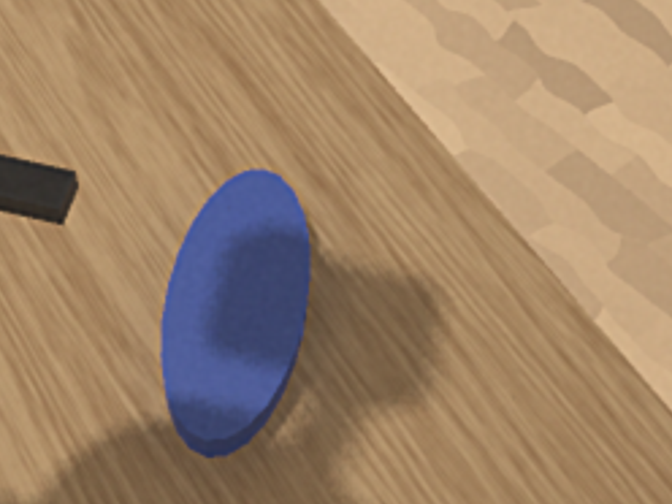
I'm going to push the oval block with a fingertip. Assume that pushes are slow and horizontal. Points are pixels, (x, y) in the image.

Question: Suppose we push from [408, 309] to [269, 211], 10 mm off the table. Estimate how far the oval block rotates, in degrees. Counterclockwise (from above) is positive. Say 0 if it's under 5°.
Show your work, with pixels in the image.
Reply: In the image, it goes mostly left.
The center of mass is at [237, 306]. Projected to the push's height, it's at [237, 301].
The push's line passes above the center of mass.
Pushing left, above the center of mass, turns it counterclockwise.
Answer: 22
